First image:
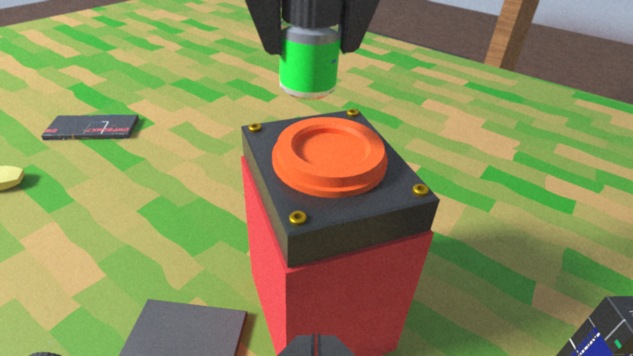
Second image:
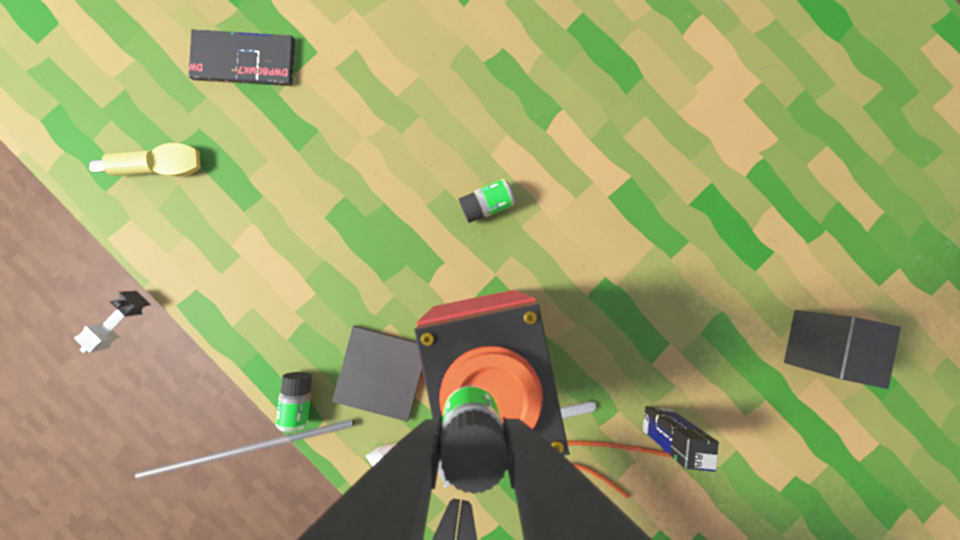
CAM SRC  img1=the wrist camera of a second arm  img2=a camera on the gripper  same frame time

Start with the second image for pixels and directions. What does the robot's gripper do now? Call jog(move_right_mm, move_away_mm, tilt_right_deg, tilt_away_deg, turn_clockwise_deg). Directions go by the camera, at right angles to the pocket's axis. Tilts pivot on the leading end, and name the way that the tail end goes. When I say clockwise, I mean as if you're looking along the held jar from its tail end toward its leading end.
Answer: jog(8.9, 5.6, -1, 0, 0)
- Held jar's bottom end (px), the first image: x=307, y=89
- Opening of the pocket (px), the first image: x=330, y=144
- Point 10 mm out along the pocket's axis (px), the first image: x=332, y=122
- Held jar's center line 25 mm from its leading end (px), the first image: x=311, y=20
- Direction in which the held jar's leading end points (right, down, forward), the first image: [-0.06, 0.78, 0.62]
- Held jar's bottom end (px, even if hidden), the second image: x=471, y=410
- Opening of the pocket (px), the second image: x=492, y=402
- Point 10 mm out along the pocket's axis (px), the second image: x=493, y=410
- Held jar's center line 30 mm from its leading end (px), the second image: x=473, y=446
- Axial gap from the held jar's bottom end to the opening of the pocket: 21.9 mm
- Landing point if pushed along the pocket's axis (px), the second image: x=471, y=392
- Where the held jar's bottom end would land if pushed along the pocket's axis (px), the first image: x=306, y=139

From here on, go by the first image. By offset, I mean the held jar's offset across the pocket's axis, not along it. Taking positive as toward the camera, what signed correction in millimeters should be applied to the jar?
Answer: +2.8 mm

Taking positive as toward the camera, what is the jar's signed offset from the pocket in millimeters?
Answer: -2.8 mm
